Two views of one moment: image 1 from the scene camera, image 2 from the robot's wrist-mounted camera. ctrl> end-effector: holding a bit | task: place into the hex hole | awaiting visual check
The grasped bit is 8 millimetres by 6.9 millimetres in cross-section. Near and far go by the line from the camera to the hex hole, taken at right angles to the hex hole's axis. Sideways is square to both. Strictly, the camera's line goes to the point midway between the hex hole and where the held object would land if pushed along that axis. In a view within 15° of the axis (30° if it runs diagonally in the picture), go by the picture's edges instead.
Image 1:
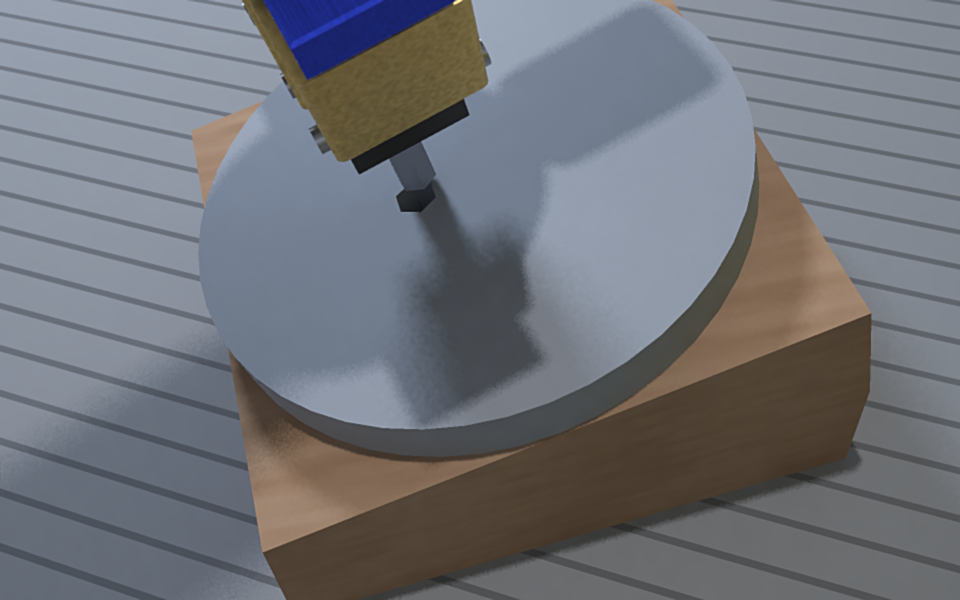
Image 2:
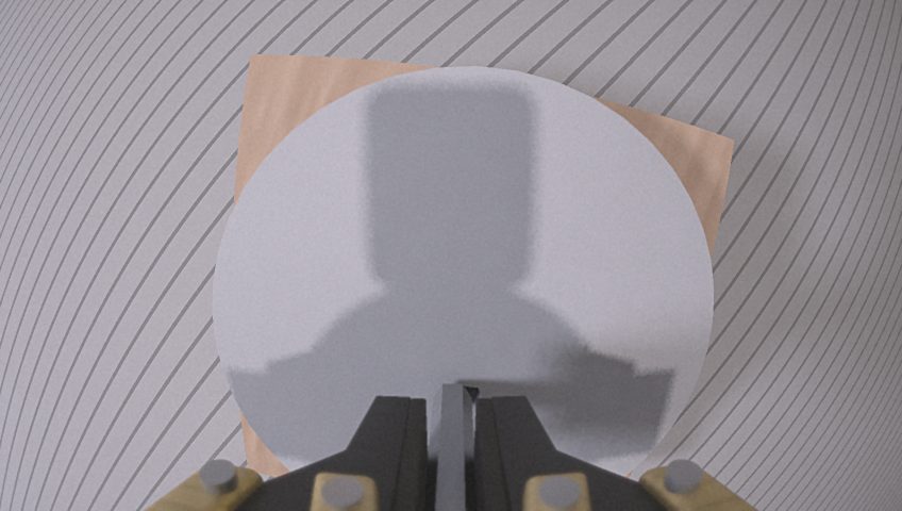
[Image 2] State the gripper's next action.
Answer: Roll the bit 9° clockwise, as seen from its back end. Move the bit 3 mm right and 2 mm away from the camera. Then push it straight in.
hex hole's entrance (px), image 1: (415, 197)
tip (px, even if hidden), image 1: (418, 178)
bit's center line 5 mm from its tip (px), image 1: (410, 161)
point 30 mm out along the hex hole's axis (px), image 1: (363, 91)
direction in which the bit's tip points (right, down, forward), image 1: [0.27, 0.56, 0.78]
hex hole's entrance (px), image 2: (464, 401)
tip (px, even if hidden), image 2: (452, 396)
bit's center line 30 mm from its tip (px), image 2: (450, 502)
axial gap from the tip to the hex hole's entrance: 2 mm
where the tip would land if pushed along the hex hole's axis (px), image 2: (452, 392)
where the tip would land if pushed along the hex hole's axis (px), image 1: (420, 183)
